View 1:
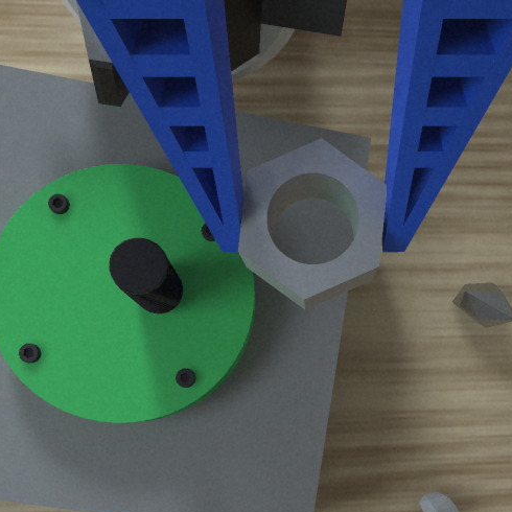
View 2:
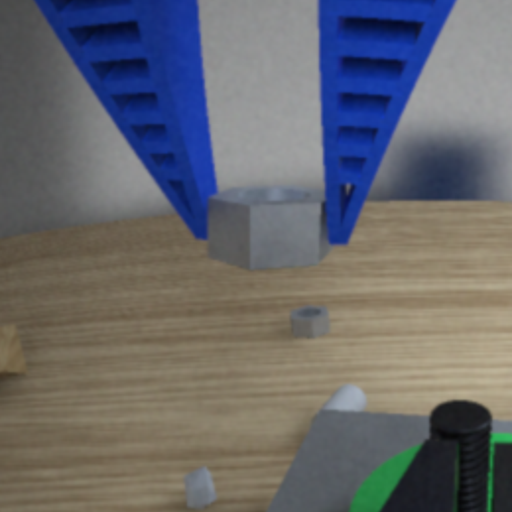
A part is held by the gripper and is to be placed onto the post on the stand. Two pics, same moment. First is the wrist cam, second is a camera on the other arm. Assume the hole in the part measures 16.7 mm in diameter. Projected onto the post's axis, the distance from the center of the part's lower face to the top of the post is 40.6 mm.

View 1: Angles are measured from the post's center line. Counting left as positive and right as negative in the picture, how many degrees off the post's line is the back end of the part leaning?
5°
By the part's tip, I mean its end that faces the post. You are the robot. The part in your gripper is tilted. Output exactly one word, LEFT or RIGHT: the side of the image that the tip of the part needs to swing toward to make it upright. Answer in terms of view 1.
LEFT
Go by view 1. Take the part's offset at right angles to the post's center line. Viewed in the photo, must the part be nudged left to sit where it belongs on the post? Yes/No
Yes
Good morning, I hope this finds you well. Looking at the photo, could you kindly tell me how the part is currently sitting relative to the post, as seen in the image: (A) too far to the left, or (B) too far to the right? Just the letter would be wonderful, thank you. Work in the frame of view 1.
B
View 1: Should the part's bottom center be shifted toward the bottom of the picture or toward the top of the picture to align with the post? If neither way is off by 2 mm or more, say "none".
Up
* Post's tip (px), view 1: (138, 265)
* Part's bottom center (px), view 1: (312, 238)
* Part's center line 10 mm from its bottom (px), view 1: (312, 224)
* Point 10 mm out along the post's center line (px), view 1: (129, 255)
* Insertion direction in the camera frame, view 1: [-0.09, 0.06, 0.99]
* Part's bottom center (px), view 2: (271, 253)
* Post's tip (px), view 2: (460, 414)
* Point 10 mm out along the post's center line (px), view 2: (461, 378)
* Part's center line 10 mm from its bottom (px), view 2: (273, 210)
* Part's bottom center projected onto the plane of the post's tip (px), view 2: (288, 409)
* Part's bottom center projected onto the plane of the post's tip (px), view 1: (299, 282)
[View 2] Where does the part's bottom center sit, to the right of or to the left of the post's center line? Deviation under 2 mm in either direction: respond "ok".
Left
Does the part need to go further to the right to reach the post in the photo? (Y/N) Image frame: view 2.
Y
